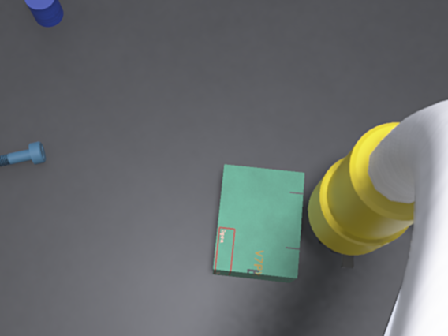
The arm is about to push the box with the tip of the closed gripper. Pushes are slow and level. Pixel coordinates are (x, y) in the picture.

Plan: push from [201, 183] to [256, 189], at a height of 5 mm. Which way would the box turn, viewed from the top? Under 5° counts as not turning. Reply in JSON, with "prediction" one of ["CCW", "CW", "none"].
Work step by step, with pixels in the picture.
In the picture, it goes mostly right.
The center of mass is at [257, 224]. Projected to the push's height, it's at [255, 228].
The push's line passes above the center of mass.
Pushing right, above the center of mass, turns it clockwise.
Answer: {"prediction": "CW"}
